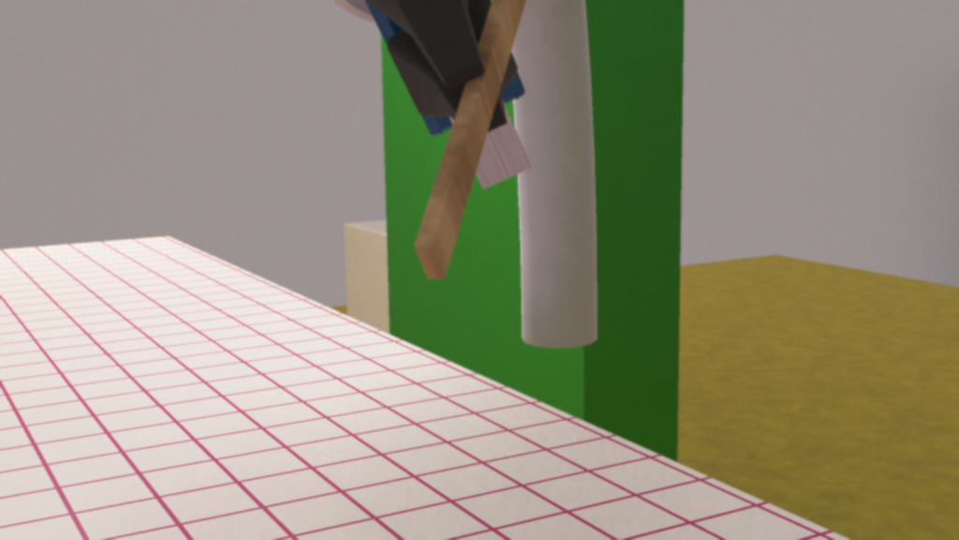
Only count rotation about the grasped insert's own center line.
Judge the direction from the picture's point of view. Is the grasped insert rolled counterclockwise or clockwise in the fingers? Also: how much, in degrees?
Clockwise, 8.2 deg
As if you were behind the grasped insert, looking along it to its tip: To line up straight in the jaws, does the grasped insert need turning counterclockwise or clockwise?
Clockwise
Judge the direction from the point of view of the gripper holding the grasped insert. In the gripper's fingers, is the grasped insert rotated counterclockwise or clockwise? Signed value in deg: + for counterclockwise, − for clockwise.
+8.2
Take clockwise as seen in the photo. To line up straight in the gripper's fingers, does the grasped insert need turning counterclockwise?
Yes
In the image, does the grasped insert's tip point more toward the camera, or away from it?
Toward
